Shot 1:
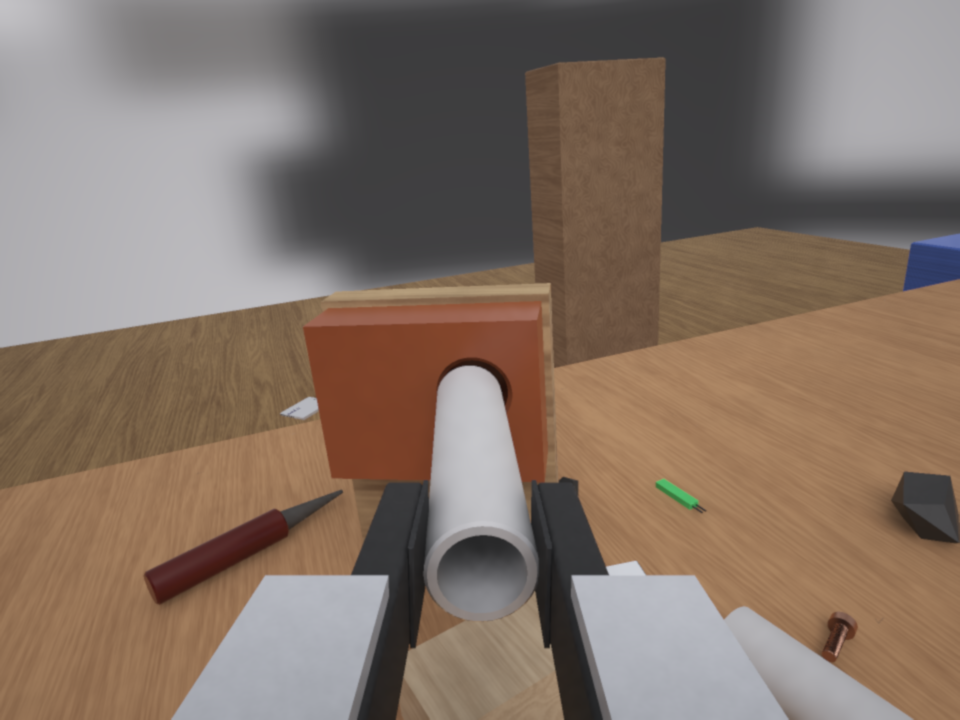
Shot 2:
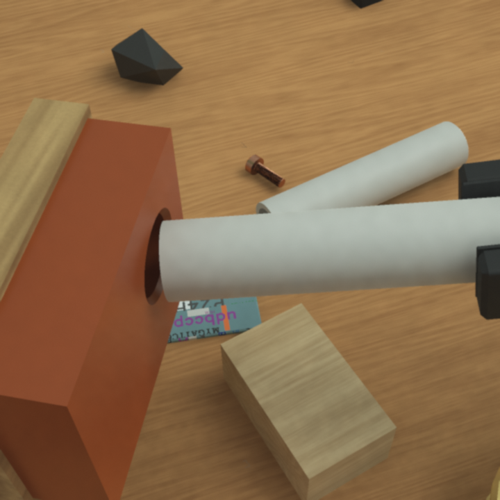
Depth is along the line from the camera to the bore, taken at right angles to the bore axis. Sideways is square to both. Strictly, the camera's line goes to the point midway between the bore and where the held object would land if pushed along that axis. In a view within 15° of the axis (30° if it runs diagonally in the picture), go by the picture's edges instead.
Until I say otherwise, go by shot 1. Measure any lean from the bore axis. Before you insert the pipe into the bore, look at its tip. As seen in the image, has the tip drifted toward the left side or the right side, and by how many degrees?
The left side, 9 degrees
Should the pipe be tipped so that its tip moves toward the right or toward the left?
Its tip should move toward the right.
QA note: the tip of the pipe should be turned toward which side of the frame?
Right
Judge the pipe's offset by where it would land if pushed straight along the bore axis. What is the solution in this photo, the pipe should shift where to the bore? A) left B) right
B
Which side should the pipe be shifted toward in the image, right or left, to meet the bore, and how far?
Right, 1.2 mm
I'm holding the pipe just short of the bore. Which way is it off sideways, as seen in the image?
Left.
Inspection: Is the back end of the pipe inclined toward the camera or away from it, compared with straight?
The back end is inclined 9° toward the camera.
